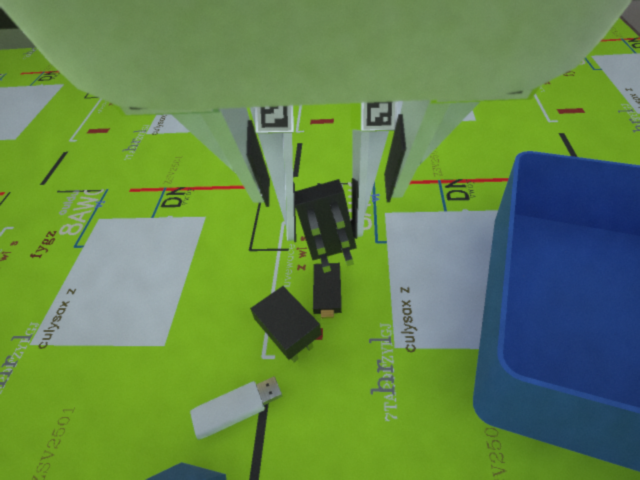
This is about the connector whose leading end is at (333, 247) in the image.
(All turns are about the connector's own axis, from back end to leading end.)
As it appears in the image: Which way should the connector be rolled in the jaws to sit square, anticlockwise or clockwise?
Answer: Clockwise
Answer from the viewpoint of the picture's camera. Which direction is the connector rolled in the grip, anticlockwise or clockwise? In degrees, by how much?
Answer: 15° anticlockwise
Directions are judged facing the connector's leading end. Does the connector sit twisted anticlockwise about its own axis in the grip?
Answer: Yes
